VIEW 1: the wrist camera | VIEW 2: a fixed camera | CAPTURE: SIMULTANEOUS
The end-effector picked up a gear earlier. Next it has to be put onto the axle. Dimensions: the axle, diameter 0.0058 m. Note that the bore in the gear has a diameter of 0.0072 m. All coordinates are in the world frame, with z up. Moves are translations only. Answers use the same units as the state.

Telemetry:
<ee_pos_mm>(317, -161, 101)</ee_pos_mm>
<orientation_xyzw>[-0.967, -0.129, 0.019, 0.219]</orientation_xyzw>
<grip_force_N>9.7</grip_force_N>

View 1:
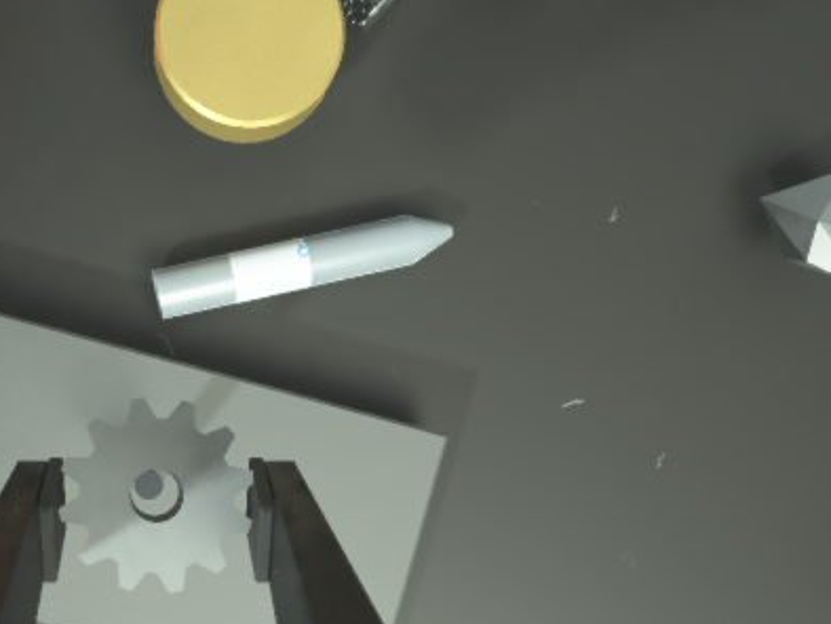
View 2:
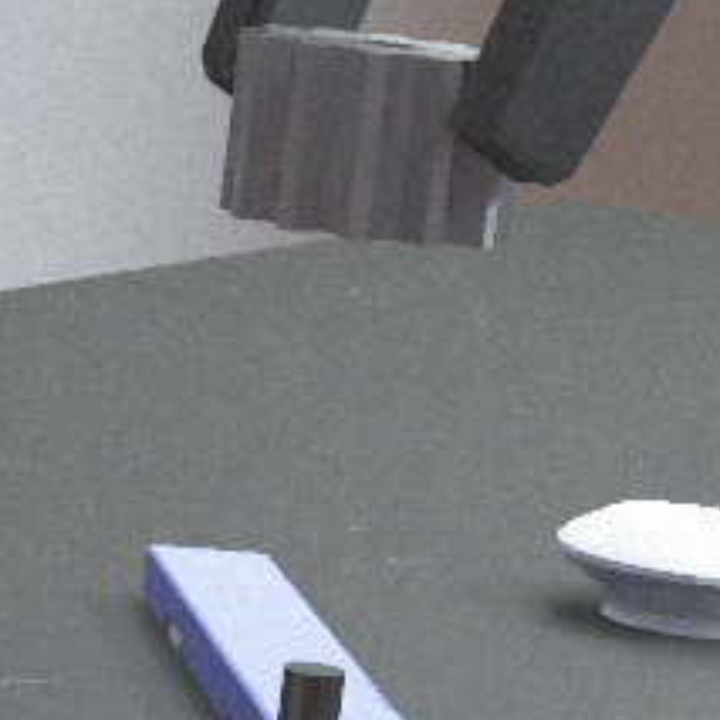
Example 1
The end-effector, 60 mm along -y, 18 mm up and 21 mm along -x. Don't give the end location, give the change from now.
(-21, -60, 18)
